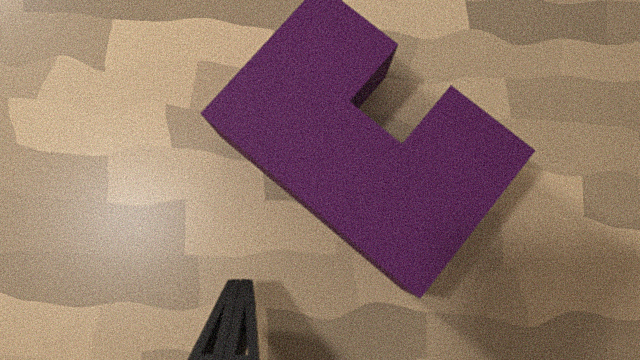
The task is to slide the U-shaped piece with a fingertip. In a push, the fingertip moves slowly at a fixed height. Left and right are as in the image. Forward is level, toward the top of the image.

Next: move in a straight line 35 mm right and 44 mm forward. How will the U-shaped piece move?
It slides along with almost no turn.
